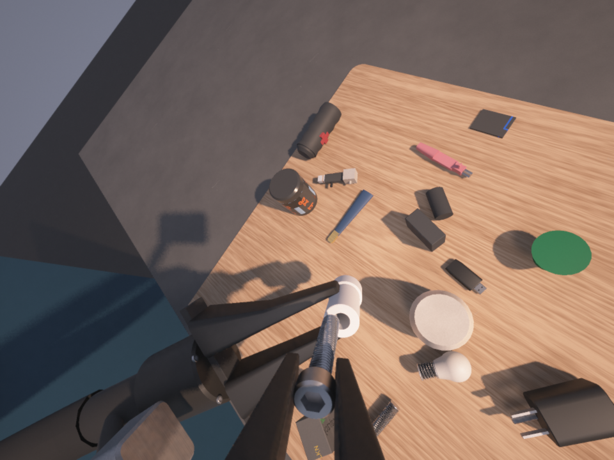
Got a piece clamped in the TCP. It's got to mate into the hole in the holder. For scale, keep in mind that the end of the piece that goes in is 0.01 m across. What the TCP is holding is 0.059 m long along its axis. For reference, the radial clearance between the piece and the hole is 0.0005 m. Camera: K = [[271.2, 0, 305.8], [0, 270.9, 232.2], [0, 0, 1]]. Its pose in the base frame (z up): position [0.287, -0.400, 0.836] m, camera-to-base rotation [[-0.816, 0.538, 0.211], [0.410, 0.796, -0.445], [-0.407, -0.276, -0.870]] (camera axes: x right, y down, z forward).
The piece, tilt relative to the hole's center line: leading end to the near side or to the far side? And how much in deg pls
0°
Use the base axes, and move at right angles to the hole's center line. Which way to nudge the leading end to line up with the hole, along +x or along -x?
-x
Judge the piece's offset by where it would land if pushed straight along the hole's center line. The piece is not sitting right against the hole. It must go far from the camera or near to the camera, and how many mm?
Far from the camera, by 4 mm.
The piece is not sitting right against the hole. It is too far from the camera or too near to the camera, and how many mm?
Too near to the camera, by 4 mm.
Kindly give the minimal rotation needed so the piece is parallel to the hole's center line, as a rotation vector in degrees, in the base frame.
[0, 0, 0]
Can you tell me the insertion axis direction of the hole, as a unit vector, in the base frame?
[-0.04, -0.47, -0.88]
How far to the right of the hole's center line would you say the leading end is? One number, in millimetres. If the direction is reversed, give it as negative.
-5
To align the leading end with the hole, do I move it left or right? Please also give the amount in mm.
5 mm right
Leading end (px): (331, 322)
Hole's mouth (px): (341, 321)
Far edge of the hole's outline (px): (339, 329)
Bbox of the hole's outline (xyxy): [332, 312, 350, 329]
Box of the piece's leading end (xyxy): [322, 314, 339, 330]
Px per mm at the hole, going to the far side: 1.5
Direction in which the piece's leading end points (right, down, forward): [0.20, -0.16, 0.97]
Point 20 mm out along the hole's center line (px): (338, 339)
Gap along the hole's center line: 11 mm
